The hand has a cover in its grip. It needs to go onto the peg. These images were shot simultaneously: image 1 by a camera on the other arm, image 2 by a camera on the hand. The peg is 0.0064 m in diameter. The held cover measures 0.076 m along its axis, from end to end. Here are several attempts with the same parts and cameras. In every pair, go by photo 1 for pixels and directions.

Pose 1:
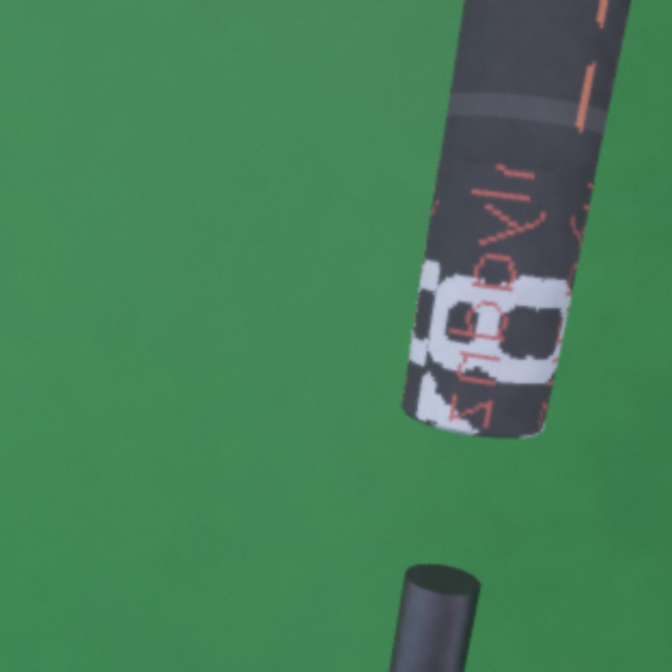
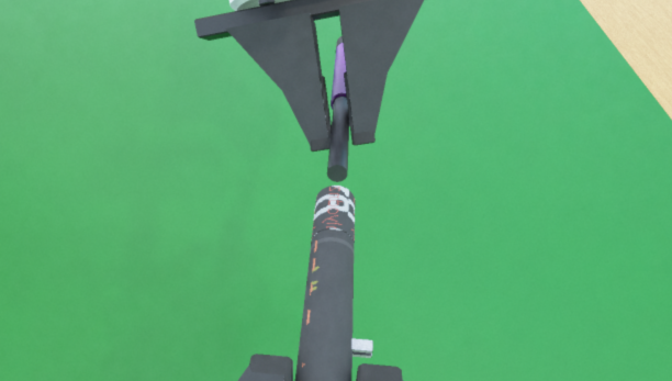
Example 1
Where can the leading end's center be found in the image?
(471, 419)

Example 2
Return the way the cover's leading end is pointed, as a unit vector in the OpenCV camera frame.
[-0.12, 0.94, 0.33]

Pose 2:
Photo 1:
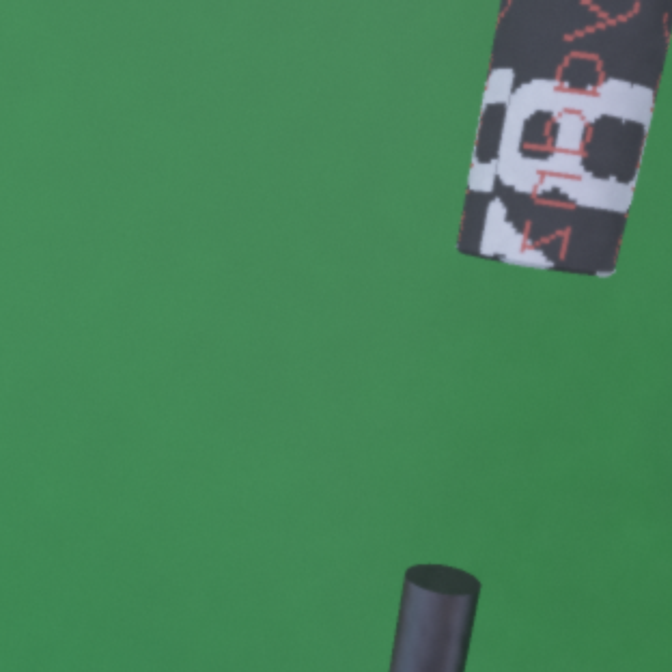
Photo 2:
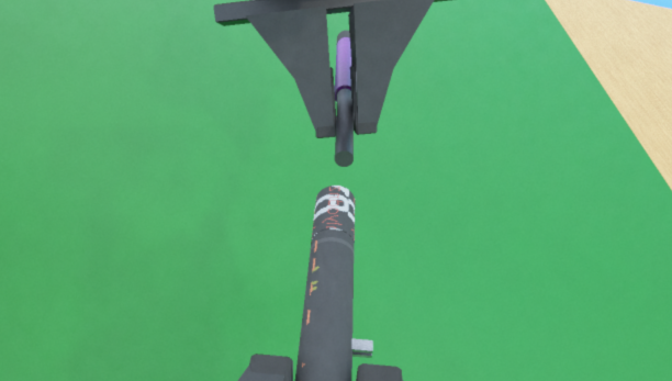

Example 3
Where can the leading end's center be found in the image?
(533, 263)

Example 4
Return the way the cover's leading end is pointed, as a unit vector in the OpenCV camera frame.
[-0.14, 0.93, 0.34]

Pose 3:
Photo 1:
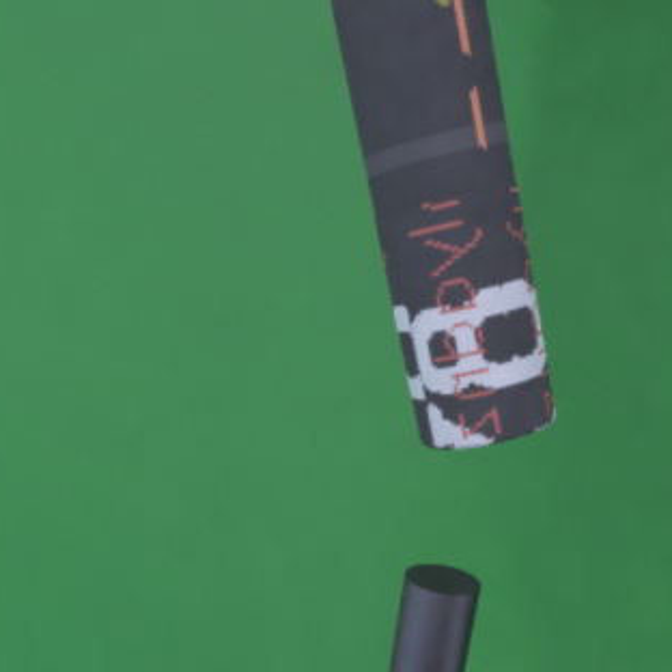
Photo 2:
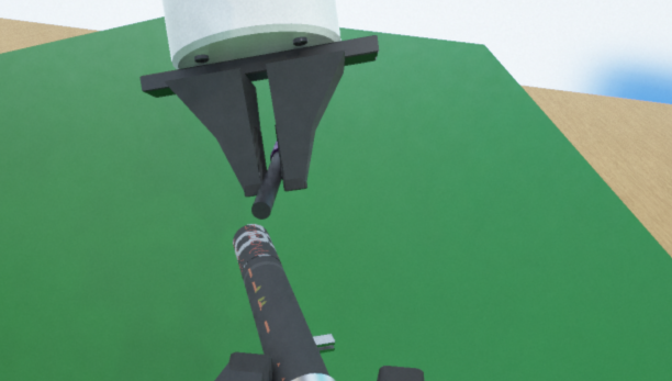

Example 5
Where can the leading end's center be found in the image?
(487, 430)

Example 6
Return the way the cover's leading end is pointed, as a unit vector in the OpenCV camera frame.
[0.22, 0.94, 0.26]

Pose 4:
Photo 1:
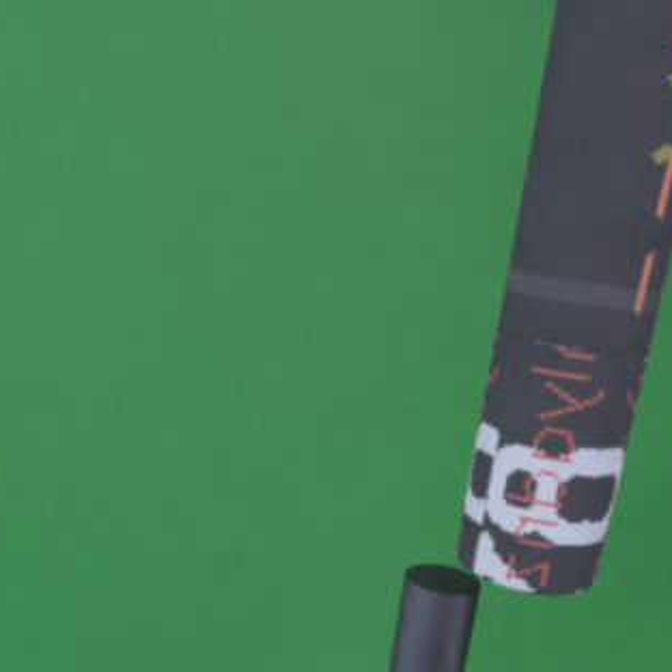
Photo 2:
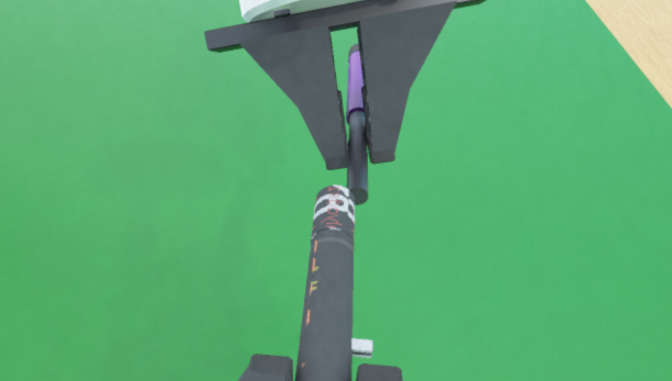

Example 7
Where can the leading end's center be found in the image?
(524, 567)

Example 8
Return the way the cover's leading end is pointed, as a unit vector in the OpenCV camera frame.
[-0.12, 0.94, 0.33]

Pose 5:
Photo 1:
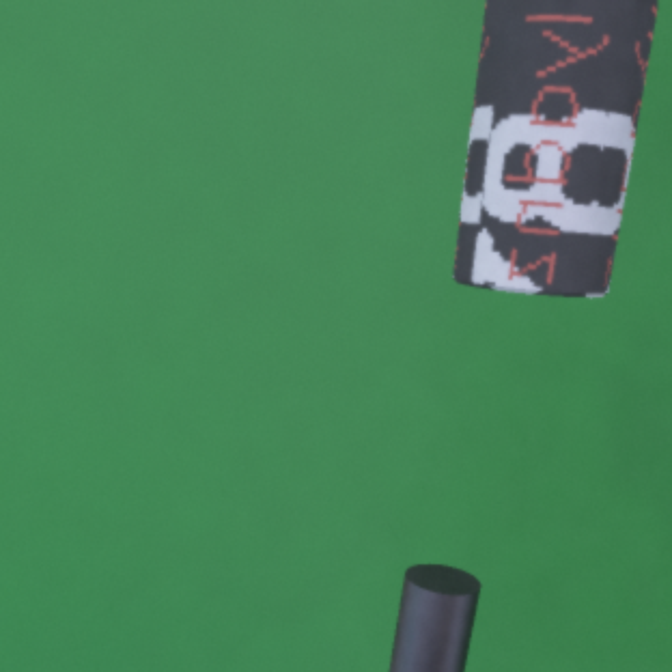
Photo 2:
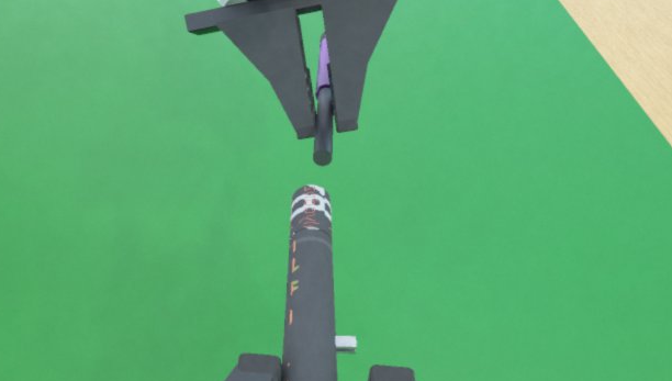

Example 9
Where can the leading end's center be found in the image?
(528, 288)

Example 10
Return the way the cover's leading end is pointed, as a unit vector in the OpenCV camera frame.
[-0.08, 0.94, 0.32]
